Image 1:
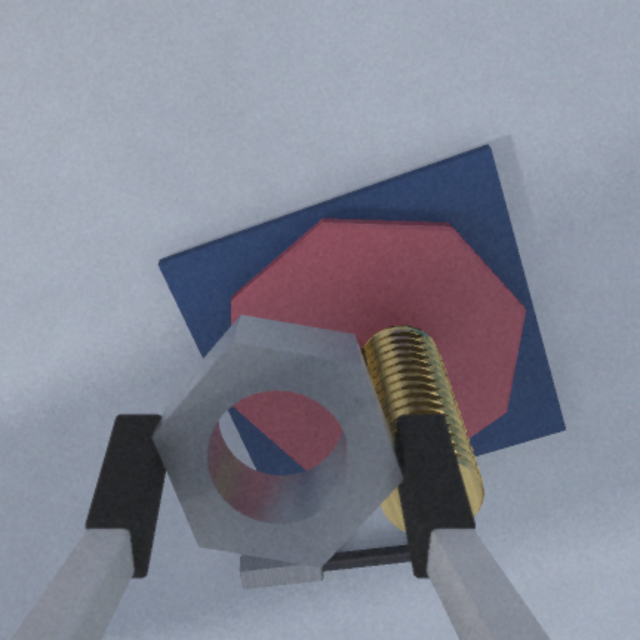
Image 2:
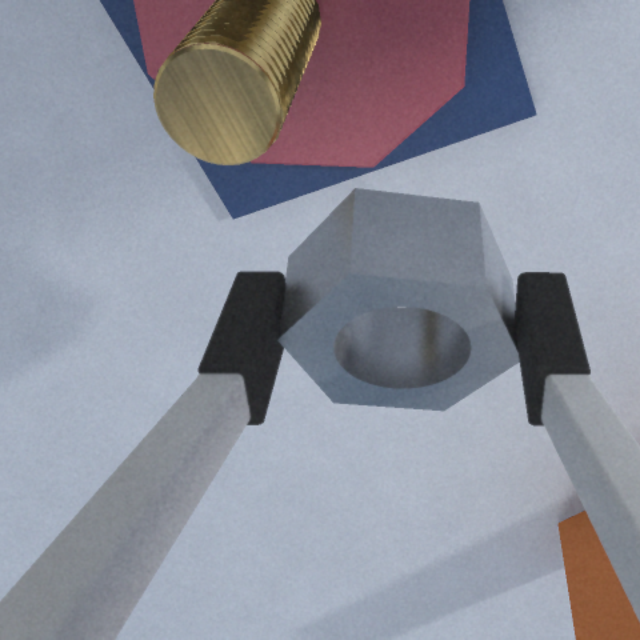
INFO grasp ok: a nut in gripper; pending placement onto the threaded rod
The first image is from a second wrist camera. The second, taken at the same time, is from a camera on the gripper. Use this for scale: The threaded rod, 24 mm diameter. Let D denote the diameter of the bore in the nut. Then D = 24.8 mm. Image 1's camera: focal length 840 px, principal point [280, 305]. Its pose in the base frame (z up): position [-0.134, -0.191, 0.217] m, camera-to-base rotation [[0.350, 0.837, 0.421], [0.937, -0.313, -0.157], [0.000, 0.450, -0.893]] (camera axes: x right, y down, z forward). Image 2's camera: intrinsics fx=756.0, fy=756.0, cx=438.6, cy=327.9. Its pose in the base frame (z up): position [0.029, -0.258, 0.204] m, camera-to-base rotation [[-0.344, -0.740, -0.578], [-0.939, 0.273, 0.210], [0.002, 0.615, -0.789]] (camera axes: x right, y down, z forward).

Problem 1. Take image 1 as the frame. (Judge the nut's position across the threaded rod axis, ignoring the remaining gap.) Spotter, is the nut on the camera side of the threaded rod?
Yes
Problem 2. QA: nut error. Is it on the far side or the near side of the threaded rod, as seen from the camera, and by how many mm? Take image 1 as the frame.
Near side, 33.1 mm
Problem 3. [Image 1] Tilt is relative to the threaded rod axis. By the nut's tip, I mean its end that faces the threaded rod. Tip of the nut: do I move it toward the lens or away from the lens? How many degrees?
Toward the lens, 14.0°
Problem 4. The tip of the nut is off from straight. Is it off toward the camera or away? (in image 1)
away
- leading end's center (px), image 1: [280, 417]
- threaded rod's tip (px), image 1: [432, 499]
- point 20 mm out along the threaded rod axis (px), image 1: [449, 564]
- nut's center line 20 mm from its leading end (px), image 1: [278, 457]
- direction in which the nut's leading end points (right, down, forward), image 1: [0.02, -0.22, 0.98]
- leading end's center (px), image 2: [403, 267]
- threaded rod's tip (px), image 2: [216, 109]
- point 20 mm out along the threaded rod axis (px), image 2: [188, 156]
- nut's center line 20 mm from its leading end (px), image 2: [402, 348]
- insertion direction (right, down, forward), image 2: [0.00, -0.61, 0.79]
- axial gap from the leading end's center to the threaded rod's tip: 9.4 mm
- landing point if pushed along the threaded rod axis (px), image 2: [404, 242]
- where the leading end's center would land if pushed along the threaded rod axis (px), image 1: [280, 391]
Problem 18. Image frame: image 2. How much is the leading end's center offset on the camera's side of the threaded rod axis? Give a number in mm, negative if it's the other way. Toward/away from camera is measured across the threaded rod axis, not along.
-15.8
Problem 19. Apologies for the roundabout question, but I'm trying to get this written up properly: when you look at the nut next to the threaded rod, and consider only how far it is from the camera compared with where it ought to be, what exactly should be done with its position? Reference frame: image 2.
Move it closer to the camera
